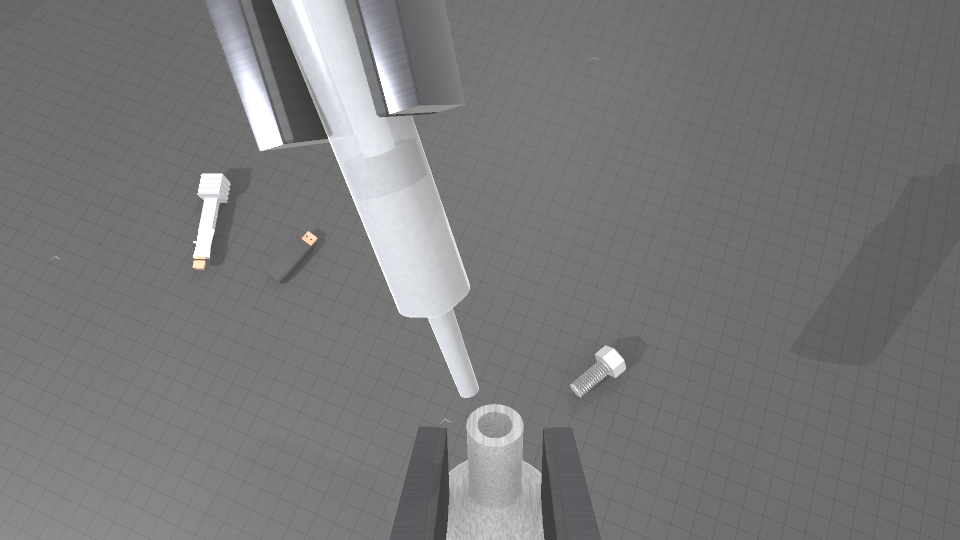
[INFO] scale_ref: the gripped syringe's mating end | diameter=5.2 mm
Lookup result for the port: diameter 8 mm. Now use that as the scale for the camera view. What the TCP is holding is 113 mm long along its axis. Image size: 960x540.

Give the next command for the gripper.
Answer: Swing the gripped syringe's back end 16.0° right and 7.3° closer to the camera, pivoting on its tip. Shift the gripped syringe 5 mm right and 4 mm farther from the camera. Then push it straight in.
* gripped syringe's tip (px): [469, 391]
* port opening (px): [495, 424]
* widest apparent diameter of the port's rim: 35 px
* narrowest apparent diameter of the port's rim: 26 px
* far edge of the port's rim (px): [494, 411]
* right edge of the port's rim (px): [512, 424]
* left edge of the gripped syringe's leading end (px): [459, 393]
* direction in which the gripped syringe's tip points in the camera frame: [0.29, 0.87, 0.39]
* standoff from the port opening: 14 mm
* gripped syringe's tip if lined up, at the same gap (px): [494, 378]
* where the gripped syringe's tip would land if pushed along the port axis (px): [471, 437]
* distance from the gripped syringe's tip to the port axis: 7 mm
